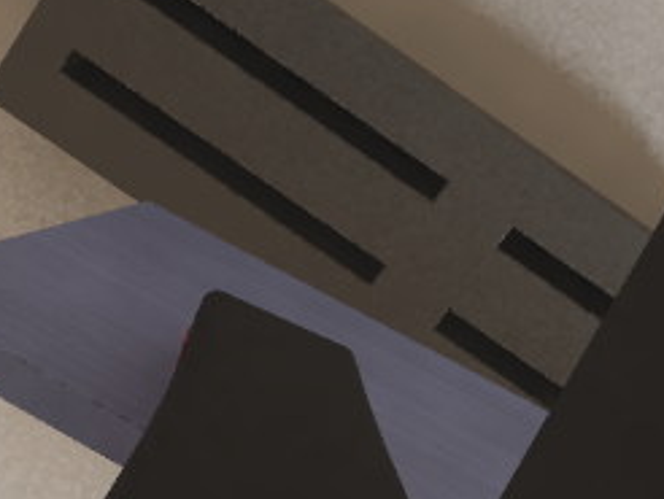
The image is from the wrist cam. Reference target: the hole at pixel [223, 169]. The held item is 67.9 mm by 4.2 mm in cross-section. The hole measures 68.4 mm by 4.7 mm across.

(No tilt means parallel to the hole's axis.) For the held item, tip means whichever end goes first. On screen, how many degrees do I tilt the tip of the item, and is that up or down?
6°, up

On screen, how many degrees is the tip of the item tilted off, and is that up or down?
6°, down

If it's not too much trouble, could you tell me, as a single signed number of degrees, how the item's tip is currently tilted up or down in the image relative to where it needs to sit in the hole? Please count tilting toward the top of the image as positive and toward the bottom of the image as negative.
-6°

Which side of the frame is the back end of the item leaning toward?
Left

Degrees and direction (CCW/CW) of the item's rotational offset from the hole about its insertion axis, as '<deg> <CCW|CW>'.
10 CCW

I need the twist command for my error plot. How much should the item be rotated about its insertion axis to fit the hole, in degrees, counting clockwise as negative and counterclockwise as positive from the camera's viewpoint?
-10°

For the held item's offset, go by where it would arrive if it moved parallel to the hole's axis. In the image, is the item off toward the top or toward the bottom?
Bottom

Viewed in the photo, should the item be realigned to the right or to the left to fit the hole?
Left
